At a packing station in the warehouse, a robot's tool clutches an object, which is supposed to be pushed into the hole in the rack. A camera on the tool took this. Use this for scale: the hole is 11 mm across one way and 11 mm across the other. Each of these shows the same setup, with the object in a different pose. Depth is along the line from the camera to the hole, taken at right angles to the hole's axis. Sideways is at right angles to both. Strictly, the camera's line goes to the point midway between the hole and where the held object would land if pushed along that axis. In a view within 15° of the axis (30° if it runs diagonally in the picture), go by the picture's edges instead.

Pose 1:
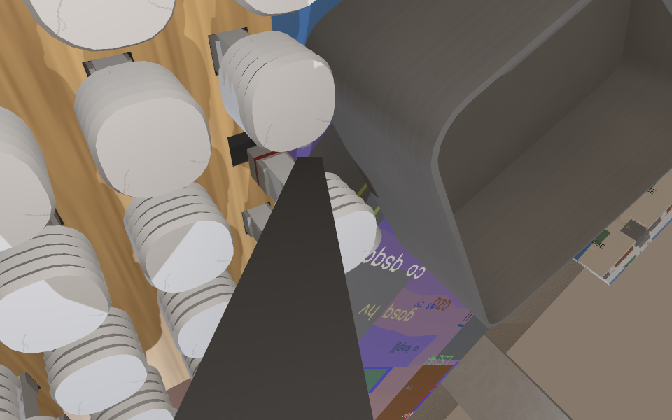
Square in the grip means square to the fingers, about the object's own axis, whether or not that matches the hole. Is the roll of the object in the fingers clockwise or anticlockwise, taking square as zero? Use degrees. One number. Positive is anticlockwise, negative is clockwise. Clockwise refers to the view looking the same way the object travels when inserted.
0.0
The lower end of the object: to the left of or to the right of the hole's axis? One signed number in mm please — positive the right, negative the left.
2
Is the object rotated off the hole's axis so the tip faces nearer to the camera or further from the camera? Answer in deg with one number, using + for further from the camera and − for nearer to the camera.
0.0
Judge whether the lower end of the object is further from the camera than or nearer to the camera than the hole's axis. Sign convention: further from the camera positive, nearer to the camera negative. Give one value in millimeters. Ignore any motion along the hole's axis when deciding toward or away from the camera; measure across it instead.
1
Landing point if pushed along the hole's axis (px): [252, 145]

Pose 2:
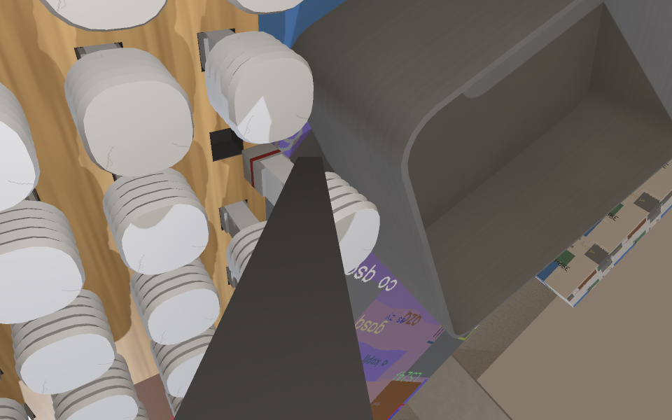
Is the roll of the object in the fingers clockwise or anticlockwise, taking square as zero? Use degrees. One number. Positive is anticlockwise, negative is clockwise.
-3.9
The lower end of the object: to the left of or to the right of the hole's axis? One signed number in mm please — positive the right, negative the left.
4
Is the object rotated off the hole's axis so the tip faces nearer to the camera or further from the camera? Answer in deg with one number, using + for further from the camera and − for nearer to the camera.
-2.6
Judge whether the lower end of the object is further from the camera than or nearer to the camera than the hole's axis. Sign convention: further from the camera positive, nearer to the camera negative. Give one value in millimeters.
-1
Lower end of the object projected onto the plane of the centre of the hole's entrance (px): [234, 134]

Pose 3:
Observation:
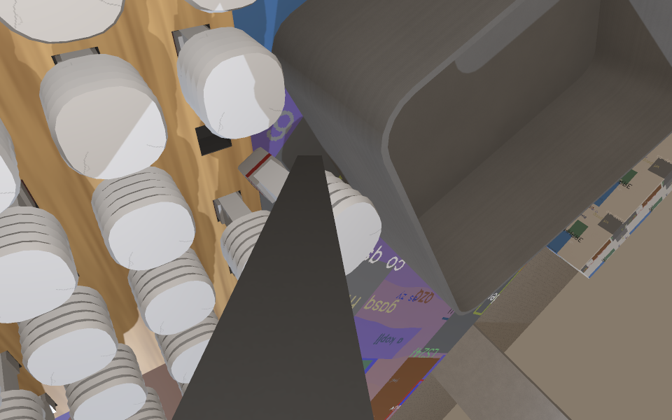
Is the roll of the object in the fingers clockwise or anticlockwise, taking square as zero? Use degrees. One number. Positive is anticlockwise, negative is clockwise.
24.8
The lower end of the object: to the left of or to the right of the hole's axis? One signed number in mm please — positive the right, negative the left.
4
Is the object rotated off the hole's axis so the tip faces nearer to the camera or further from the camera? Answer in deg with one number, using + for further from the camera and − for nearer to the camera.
1.4
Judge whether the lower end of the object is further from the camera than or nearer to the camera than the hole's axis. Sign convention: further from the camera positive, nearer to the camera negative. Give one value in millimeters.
2
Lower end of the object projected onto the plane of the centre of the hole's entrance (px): [227, 133]

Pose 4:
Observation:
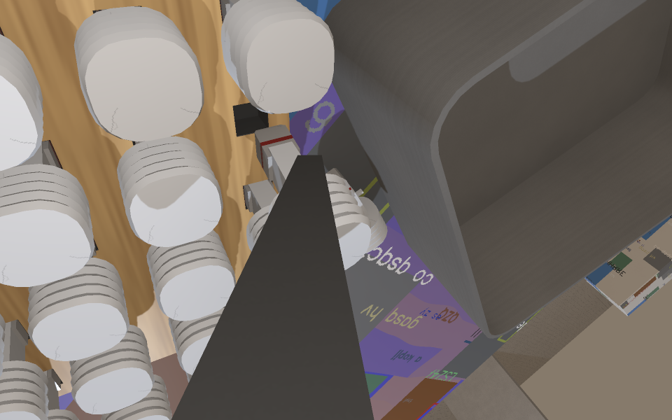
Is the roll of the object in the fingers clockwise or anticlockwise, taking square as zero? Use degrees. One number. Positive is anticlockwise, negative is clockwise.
0.0
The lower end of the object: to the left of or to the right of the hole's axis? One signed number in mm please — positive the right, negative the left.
1
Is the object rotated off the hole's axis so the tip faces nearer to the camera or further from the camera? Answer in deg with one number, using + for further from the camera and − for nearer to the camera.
-7.8
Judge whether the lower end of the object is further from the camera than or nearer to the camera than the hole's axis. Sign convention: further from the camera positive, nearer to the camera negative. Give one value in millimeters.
2
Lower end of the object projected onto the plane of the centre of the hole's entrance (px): [256, 120]

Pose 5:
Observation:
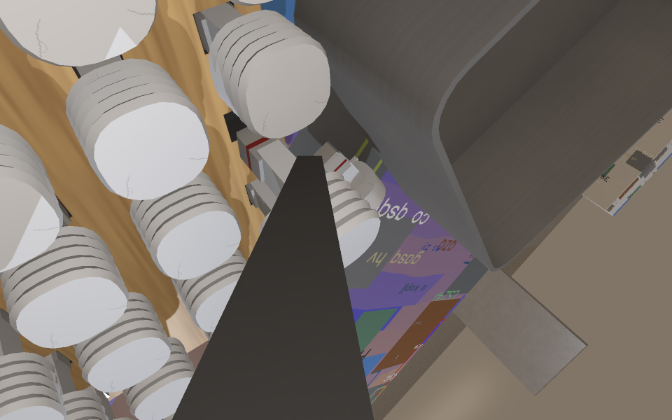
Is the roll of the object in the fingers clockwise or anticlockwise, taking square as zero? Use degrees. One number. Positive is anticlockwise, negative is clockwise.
6.3
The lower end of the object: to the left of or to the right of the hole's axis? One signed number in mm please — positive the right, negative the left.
-1
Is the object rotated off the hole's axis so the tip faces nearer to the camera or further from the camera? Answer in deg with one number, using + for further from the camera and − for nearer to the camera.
-9.8
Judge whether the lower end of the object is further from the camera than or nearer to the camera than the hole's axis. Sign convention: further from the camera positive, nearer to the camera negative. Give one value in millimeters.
-4
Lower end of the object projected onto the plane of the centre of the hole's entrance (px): [233, 118]

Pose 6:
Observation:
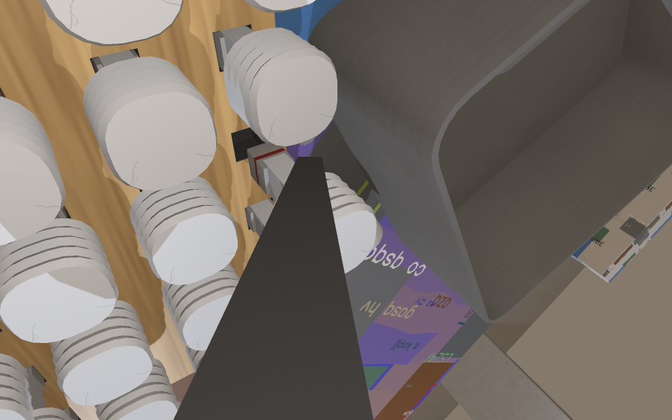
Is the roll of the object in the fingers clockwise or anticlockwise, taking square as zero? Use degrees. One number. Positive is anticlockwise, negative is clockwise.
0.0
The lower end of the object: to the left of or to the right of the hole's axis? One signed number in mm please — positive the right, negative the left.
0
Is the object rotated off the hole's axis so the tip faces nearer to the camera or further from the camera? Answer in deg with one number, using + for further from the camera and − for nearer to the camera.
0.0
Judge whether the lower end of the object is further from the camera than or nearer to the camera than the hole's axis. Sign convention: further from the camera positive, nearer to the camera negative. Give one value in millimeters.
0
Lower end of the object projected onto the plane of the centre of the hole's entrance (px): [249, 142]

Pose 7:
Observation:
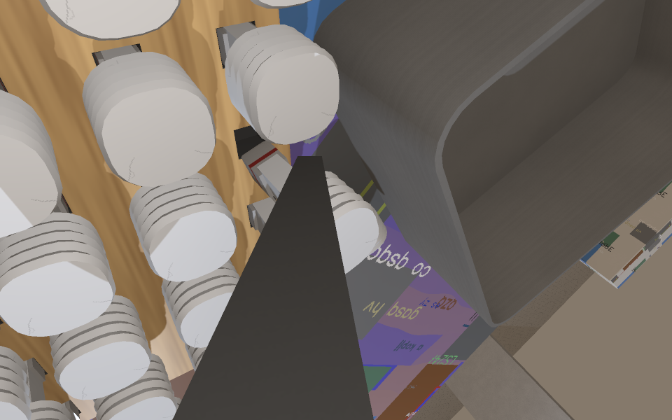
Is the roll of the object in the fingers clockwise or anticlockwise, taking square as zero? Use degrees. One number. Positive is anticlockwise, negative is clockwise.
16.2
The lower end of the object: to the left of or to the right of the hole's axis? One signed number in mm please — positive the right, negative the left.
-2
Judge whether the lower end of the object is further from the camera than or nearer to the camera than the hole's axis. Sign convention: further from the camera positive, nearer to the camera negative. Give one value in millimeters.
0
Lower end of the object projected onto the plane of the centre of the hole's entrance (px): [247, 145]

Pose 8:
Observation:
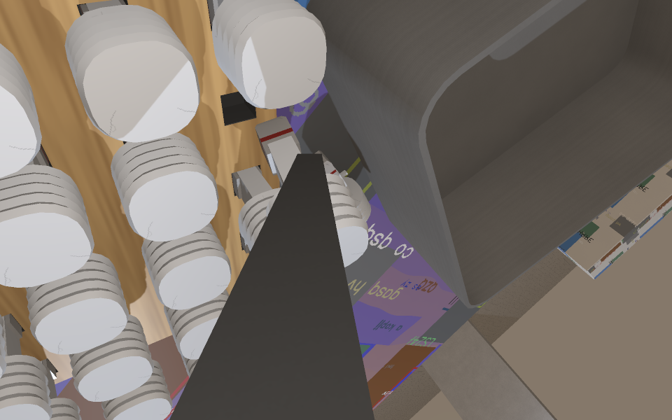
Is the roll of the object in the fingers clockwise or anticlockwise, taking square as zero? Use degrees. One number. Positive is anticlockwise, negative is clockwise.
9.6
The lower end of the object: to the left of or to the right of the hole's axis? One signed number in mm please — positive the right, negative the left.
4
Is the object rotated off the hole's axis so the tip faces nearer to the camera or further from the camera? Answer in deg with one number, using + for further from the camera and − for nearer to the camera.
-5.1
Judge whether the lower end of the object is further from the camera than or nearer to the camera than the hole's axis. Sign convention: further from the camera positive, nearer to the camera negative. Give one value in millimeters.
2
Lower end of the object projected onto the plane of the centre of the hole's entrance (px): [251, 103]
